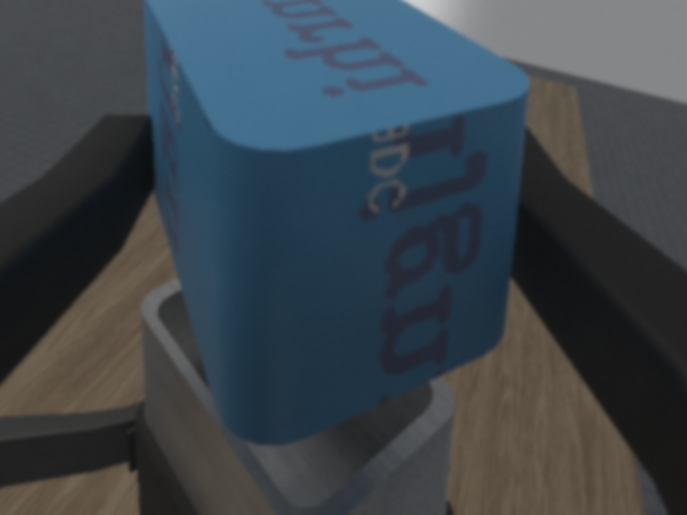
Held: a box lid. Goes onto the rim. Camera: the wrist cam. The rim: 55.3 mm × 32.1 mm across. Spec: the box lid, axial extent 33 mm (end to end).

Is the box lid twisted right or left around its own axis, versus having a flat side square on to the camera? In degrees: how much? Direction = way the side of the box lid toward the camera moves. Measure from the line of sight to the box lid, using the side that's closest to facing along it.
Right, 21.6°
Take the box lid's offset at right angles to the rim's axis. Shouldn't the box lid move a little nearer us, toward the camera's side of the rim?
No
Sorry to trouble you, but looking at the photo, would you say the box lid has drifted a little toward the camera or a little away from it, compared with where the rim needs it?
toward
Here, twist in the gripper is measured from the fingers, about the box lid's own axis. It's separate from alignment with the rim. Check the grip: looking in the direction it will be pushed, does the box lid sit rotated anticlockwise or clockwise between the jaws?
It sits rotated anticlockwise between the jaws.
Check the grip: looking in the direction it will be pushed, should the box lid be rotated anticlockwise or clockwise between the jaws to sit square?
It should be rotated clockwise between the jaws.
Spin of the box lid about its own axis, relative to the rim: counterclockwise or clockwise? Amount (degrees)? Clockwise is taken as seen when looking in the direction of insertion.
Clockwise, 14.7°
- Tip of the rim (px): (286, 347)
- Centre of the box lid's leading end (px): (303, 233)
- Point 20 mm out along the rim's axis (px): (288, 247)
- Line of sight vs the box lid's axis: 52.9°
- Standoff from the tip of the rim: 0.0295 m
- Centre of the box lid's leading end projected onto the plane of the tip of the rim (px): (299, 393)
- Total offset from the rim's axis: 0.0094 m
